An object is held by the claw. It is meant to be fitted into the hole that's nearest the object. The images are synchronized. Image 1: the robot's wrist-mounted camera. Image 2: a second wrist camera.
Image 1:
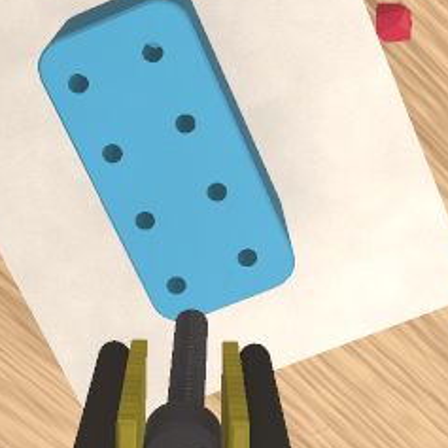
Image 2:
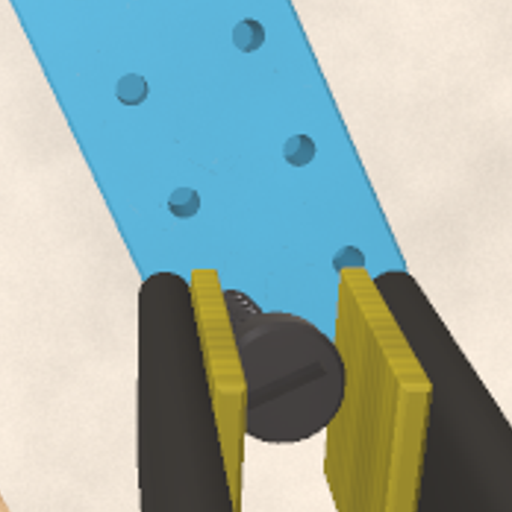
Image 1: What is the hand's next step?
Swing the object's rear end 3° to the right, pivoting on its tip. Move the object 2 mm to the left and 1 mm toward the viewer. Then guide it straight in.
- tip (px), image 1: [191, 322]
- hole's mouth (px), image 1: [185, 123]
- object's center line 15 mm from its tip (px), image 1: [186, 388]
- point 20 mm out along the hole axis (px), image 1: [184, 151]
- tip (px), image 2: [230, 313]
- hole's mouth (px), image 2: [184, 202]
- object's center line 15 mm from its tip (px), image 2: [257, 348]
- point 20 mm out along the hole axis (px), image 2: [193, 220]
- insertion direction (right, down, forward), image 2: [0.01, -0.15, 0.99]
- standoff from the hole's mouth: 89 mm
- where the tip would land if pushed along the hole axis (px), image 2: [172, 195]
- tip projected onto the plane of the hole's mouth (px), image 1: [193, 128]

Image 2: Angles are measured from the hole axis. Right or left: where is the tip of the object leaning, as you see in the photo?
left

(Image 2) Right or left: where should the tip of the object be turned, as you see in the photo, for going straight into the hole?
right
